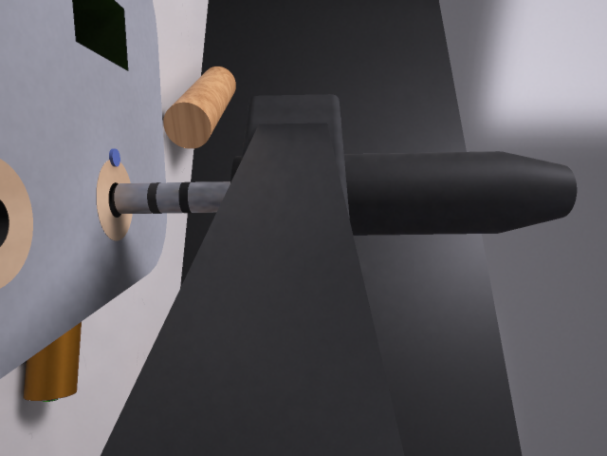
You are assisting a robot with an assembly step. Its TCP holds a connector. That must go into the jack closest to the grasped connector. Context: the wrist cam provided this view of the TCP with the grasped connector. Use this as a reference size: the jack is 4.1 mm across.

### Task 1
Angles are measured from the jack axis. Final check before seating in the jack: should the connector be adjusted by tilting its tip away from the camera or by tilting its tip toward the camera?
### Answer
It should be adjusted by tilting its tip 2° toward the camera.
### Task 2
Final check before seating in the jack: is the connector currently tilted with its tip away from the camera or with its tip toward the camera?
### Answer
It is tilted with its tip 2° away from the camera.
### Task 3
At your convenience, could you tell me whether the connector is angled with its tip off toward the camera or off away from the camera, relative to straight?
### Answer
Away
